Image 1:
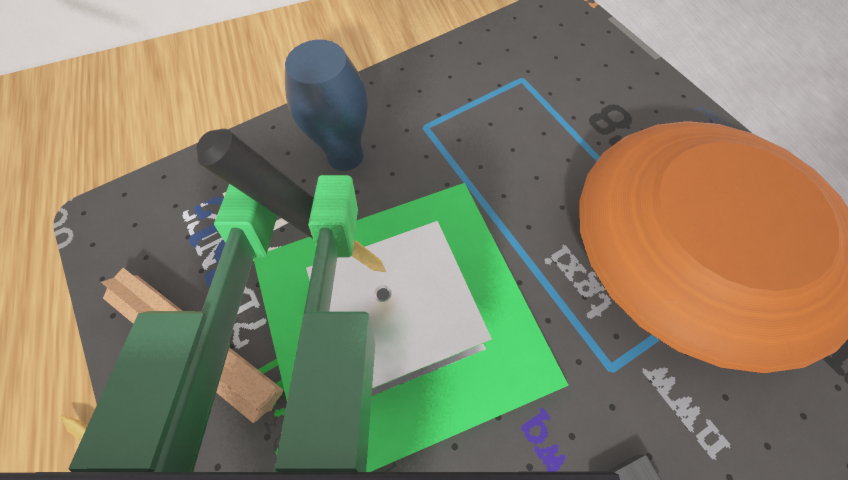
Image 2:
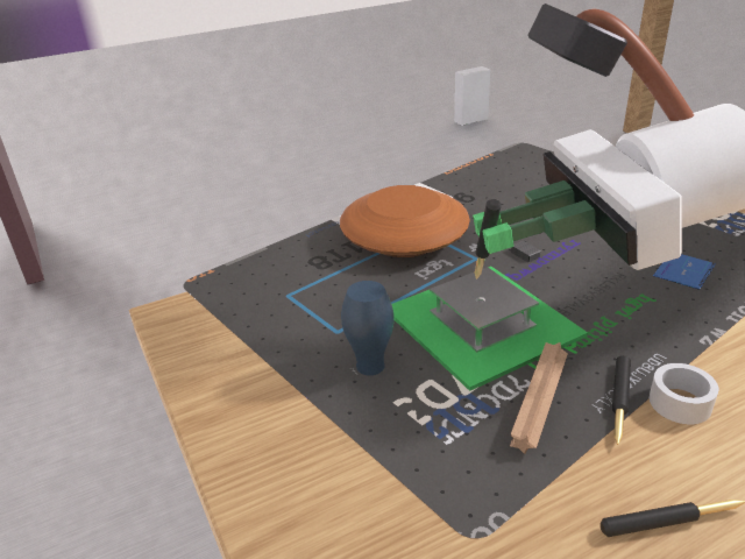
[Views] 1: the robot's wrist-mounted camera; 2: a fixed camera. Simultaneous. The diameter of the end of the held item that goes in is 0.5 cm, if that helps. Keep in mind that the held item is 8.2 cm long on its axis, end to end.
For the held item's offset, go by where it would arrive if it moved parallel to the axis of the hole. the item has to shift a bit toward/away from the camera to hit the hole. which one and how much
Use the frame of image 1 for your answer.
toward, 2.0 mm
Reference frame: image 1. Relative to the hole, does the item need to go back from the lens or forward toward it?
Forward toward the lens, 2.0 mm.
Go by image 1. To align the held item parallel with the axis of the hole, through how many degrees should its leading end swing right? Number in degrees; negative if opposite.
-20
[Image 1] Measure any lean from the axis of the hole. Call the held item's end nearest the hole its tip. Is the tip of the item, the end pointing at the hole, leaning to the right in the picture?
Yes
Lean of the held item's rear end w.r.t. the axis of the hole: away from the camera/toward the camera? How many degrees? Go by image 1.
away, 8°
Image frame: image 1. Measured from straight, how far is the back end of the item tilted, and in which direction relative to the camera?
8°, away from the camera
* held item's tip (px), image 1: x=385, y=271
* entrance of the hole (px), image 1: x=382, y=293
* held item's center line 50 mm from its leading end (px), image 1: x=301, y=210
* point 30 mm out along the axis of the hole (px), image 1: x=373, y=266
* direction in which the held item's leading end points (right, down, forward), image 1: [0.38, 0.40, 0.83]
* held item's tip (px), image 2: x=476, y=278
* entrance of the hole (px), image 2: x=480, y=300
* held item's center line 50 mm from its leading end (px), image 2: x=486, y=234
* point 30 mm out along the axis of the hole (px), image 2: x=482, y=265
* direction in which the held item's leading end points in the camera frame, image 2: [-0.01, 0.59, 0.81]
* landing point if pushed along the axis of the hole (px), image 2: x=475, y=298
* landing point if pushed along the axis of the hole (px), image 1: x=389, y=286
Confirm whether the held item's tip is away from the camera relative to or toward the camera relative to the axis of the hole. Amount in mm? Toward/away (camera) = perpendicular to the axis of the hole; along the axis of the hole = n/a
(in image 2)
away, 1.6 mm
